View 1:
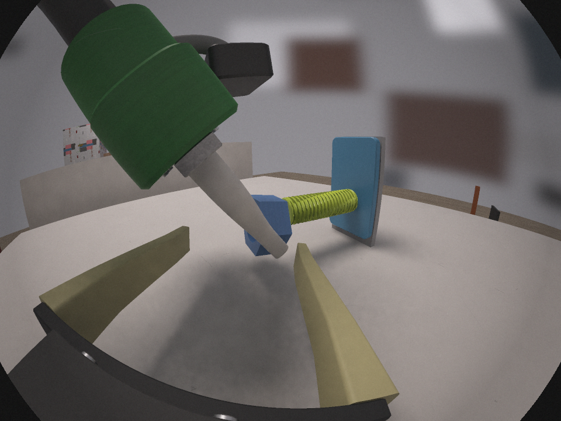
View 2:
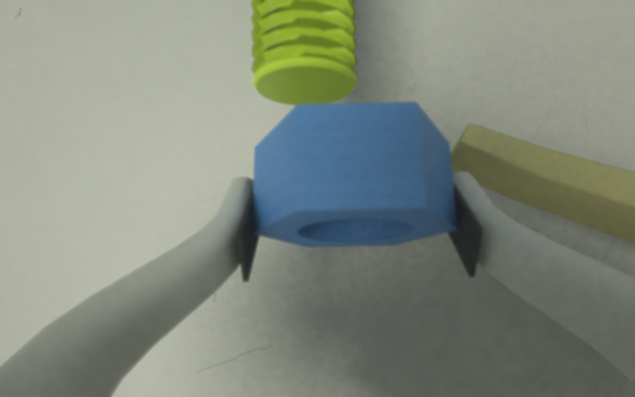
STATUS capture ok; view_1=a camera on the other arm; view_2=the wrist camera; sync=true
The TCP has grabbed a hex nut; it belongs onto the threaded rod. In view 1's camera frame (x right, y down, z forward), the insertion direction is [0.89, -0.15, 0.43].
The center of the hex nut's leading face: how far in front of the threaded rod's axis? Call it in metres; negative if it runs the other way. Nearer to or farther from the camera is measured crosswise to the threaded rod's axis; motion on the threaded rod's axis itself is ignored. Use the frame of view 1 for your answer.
0.0079
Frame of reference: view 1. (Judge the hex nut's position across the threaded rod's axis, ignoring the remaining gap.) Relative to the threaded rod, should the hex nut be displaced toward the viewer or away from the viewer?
Away from the viewer
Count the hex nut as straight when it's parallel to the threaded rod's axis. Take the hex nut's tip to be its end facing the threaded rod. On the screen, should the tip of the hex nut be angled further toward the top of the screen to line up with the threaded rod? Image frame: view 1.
Yes
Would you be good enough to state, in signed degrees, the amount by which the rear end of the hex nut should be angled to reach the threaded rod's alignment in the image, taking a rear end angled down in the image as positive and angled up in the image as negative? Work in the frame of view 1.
+7°
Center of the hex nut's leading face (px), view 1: (277, 223)
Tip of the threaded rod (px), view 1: (284, 211)
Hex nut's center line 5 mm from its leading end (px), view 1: (271, 223)
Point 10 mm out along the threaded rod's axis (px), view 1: (273, 213)
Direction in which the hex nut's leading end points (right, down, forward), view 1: [0.88, -0.03, 0.47]
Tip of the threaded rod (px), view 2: (305, 88)
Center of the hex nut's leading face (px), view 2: (351, 143)
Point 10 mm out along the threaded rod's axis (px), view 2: (305, 131)
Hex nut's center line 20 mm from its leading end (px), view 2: (354, 229)
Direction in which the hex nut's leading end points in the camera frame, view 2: [-0.02, -0.96, 0.27]
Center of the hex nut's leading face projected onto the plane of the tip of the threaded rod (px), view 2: (349, 94)
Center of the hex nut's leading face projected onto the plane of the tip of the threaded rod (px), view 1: (291, 220)
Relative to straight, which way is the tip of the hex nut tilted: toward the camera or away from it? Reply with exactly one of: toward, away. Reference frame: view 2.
away
